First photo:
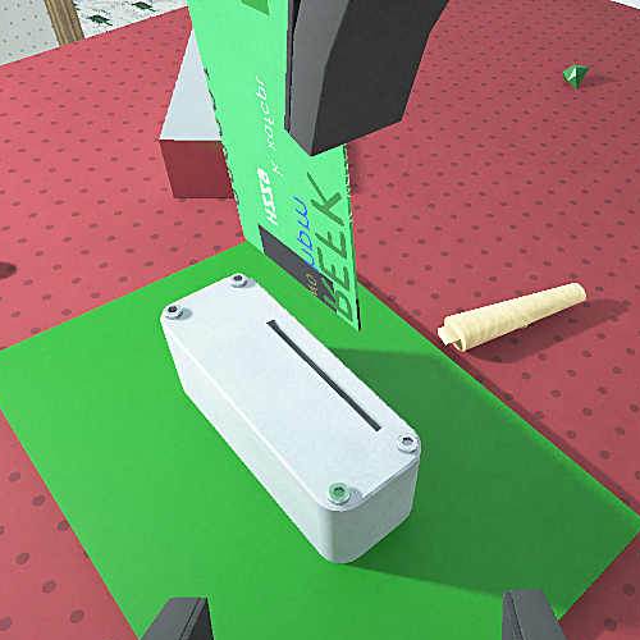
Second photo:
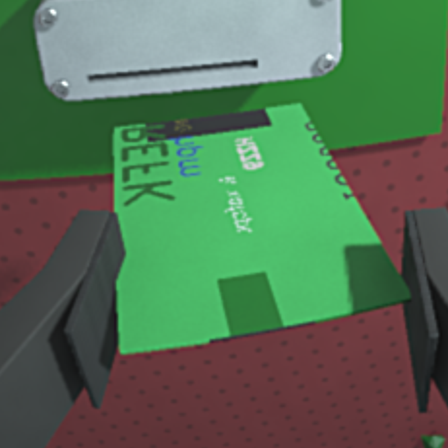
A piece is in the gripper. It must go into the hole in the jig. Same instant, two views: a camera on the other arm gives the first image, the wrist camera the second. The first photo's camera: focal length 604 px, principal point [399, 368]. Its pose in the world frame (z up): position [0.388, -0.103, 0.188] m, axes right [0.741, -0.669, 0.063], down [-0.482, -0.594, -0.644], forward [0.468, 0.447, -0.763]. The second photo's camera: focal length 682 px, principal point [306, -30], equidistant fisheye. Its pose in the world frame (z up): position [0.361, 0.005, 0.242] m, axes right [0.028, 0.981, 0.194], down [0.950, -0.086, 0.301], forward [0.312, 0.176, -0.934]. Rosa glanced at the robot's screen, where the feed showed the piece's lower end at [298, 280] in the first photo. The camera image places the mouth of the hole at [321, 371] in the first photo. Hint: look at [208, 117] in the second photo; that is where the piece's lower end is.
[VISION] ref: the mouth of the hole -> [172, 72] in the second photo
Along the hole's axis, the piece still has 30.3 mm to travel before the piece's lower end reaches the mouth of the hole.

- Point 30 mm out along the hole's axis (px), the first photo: [317, 301]
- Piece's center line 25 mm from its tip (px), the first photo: [285, 203]
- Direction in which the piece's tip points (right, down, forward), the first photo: [0.01, 0.66, 0.75]
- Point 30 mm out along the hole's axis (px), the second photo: [173, 118]
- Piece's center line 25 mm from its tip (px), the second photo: [220, 161]
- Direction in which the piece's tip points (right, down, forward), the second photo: [-0.25, -0.26, 0.93]
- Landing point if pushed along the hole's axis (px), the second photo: [202, 70]
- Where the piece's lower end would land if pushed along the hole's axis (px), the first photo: [304, 352]

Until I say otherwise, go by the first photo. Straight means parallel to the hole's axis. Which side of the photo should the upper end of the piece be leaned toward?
The right.

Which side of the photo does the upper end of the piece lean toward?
The left.

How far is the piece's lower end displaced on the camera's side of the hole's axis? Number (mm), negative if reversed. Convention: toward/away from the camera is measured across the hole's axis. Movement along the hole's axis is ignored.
-8

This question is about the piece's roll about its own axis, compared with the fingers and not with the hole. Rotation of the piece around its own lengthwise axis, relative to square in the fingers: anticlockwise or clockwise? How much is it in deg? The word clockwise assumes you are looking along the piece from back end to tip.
0°

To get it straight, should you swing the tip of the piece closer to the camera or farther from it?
farther

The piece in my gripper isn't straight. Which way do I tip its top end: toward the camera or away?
Toward the camera.
